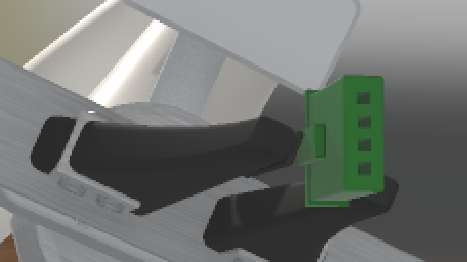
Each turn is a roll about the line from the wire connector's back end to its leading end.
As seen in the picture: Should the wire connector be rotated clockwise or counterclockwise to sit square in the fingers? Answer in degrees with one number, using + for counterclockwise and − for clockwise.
-24

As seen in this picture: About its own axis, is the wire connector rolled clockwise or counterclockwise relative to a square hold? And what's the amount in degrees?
24 degrees counterclockwise
